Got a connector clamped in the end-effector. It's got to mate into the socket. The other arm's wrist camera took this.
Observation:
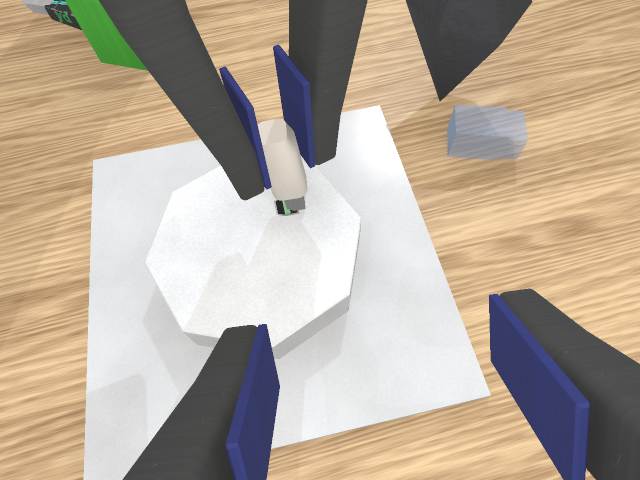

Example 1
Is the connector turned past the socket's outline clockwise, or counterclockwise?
clockwise
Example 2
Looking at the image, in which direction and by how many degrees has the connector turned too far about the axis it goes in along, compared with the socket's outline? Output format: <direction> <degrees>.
clockwise 6.6
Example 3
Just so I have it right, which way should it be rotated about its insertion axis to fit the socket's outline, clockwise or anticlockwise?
Anticlockwise
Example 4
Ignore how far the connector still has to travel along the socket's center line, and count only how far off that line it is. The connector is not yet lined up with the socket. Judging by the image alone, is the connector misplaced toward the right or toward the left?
Toward the right
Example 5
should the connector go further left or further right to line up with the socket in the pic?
further left
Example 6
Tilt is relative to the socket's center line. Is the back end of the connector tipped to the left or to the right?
left
